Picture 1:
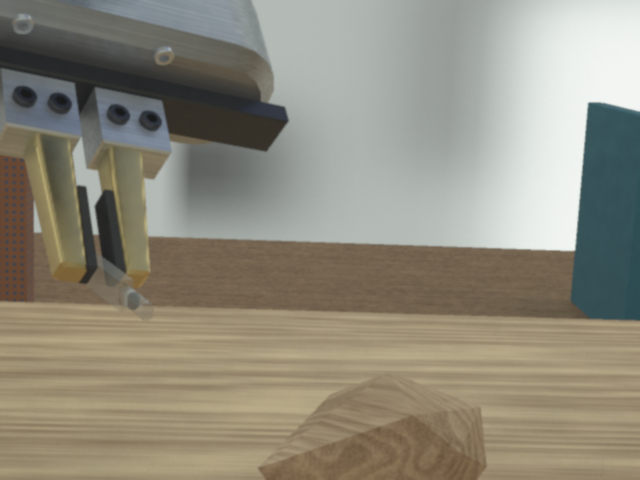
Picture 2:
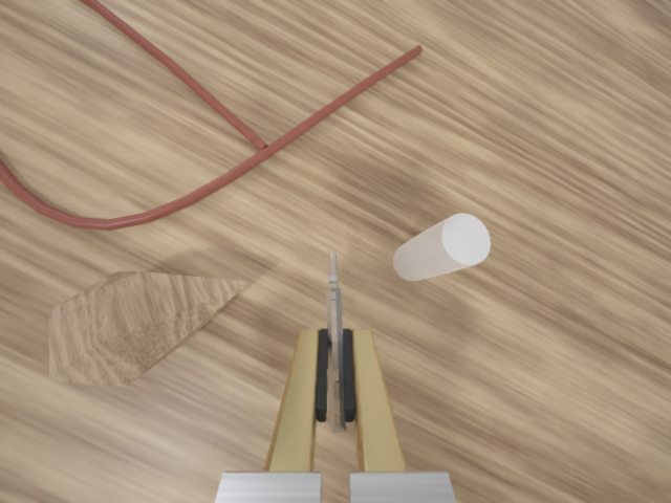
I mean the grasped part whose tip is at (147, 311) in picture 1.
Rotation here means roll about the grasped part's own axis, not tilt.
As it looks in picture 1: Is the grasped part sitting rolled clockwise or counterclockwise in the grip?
Counterclockwise
